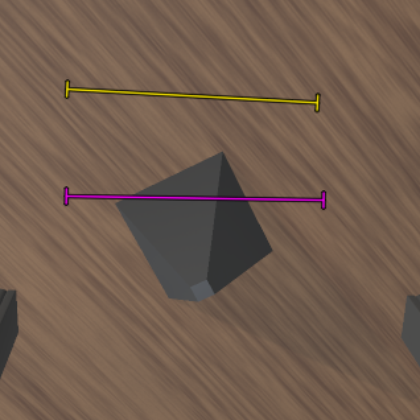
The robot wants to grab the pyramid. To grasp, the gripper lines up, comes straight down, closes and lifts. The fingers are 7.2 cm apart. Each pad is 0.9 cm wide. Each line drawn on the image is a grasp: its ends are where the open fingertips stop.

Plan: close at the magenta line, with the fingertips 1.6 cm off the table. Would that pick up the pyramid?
No
